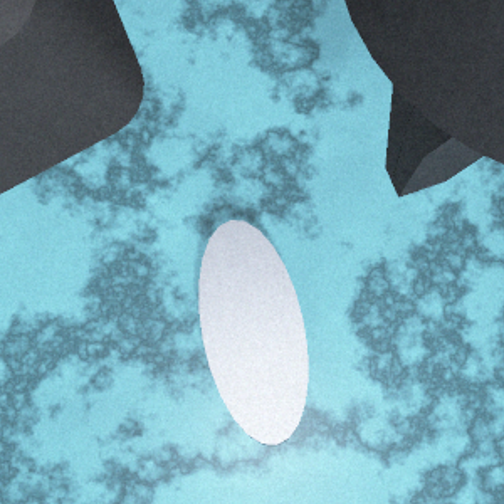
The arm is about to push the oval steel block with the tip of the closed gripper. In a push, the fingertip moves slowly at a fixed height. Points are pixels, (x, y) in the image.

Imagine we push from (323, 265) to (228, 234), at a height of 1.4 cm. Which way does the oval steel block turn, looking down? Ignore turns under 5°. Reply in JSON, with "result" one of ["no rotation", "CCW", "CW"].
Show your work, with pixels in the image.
In the image, it goes mostly left.
The center of mass is at (253, 334).
The push's line passes above the center of mass.
Pushing left, above the center of mass, turns it counterclockwise.
Answer: {"result": "CCW"}
